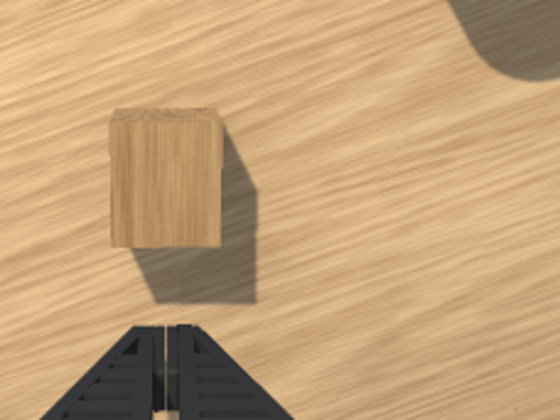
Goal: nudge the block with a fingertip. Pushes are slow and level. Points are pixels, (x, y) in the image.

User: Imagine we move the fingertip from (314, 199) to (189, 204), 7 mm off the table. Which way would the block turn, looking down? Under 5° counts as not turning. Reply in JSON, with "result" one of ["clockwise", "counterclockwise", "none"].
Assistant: {"result": "clockwise"}
